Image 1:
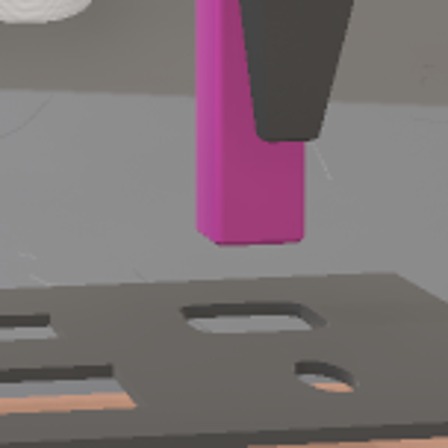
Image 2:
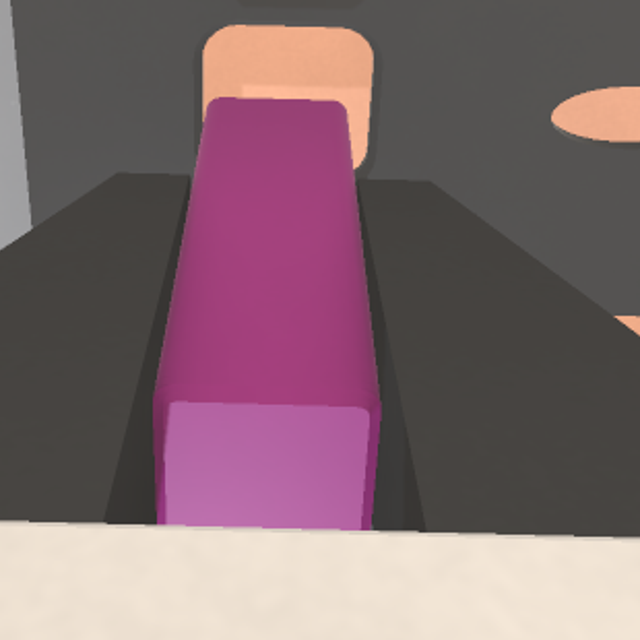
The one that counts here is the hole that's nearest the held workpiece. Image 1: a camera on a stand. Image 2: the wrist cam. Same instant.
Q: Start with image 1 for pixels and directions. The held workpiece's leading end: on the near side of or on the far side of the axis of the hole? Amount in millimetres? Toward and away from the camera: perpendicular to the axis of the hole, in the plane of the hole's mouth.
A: 1.1 mm to the far side

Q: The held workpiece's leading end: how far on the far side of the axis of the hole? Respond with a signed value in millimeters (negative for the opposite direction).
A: 1.1

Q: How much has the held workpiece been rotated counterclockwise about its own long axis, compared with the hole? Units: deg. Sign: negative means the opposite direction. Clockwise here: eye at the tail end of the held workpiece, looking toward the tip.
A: 0

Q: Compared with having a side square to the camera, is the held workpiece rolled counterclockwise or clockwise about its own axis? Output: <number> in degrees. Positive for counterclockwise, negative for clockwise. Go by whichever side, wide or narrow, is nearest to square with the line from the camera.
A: 15
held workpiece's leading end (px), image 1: (249, 238)
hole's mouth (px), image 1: (251, 316)
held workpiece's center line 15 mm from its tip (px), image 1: (249, 145)
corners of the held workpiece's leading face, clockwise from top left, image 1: (200, 233), (278, 229), (300, 243), (219, 246)
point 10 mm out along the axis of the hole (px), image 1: (251, 255)
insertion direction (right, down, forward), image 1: [0.03, 0.98, 0.18]
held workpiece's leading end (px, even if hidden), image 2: (275, 158)
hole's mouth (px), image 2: (286, 109)
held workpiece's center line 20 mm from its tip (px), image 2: (272, 260)
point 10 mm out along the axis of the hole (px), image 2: (286, 147)
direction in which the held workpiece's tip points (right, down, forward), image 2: [0.02, -0.45, 0.90]
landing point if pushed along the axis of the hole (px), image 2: (276, 109)
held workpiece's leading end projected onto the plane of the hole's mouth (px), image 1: (249, 315)

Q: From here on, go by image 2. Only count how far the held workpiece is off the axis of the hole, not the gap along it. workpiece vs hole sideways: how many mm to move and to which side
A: 1.1 mm, right

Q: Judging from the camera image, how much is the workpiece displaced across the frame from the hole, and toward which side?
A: 1.1 mm toward the left
